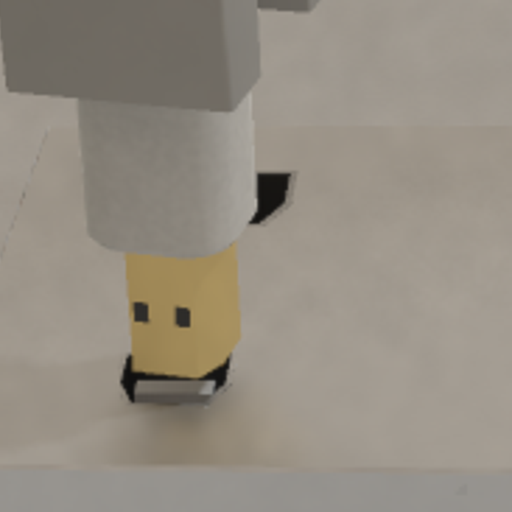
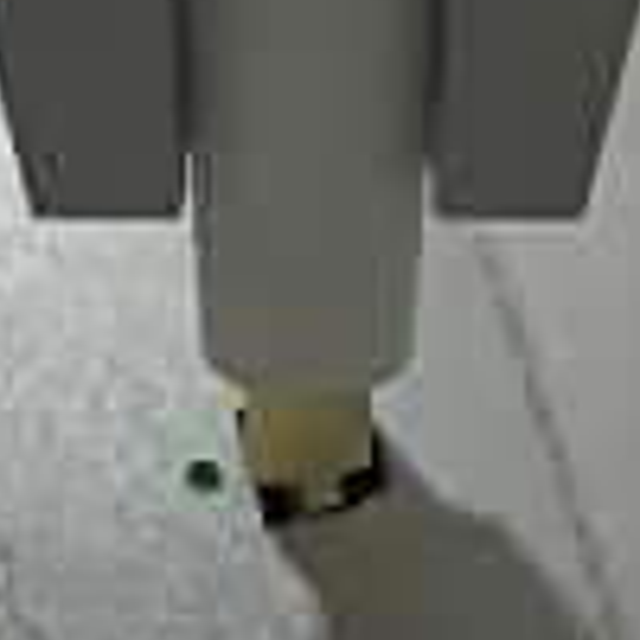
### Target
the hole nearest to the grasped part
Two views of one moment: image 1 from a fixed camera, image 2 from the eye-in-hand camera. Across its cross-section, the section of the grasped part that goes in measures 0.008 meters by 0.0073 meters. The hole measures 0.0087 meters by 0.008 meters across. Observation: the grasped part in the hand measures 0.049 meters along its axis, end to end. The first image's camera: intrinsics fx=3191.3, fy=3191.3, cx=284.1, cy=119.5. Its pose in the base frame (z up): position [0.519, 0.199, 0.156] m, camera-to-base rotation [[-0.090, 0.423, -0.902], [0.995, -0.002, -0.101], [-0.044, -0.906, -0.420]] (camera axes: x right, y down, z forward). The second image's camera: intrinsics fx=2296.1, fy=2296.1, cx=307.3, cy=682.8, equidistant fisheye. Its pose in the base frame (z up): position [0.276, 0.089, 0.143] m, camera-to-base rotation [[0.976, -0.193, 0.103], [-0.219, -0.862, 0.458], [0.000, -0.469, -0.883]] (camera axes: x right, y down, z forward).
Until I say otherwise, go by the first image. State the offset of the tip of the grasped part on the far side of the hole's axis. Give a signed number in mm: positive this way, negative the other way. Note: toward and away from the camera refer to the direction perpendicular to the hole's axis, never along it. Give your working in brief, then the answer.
The first image: tip at x=181, y=355, hole at x=173, y=378
The second image: tip at x=307, y=428, hole at x=314, y=455
Let g be the gap along the axis, d the offset away from the first image's camera, and s the offset to the right in the first image
s ≈ 0.7 mm
In the first image it looks 1.8 mm out along the axis: 0.87 g + 0.49 d = 1.8
In the second image it looks -0.4 mm across the axis (right is positive): -0.93 d - 0.37 s = -0.4
Solving: g = 2.0 mm, d = 0.2 mm
So: +0.2

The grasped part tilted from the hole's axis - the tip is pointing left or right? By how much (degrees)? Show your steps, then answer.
Tip at x=181, y=355
20 mm back along its center line: x=166, y=134
If it were straight, that would be at x=166, y=134
The difference has a component of 0.0 px right
At about 12.65 px/mm, that's 0.0 / 12.65 = 0.0 mm
Its rear end leans asin(0.0 / 20) = 0° that way
So: 0 degrees

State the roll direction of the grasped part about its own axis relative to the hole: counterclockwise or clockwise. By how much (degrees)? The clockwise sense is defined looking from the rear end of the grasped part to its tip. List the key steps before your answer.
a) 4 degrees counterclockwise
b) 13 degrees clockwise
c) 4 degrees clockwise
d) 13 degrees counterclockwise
Across its tip, its midline runs from x=135, y=349 to x=227, y=360
Matched to the hole, that would run from x=132, y=355 to x=229, y=355
So it's rolled about 13° clockwise
So: b
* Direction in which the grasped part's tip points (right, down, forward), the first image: [0.04, 0.91, 0.42]
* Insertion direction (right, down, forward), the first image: [0.04, 0.91, 0.42]
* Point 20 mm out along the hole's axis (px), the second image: x=315, y=247
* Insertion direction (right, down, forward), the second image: [0.00, 0.47, 0.88]
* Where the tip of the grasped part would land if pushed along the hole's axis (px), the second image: x=307, y=447
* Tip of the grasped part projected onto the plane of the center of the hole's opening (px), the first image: x=182, y=376

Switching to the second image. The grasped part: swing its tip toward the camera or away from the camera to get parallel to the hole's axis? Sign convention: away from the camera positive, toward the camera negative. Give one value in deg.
0
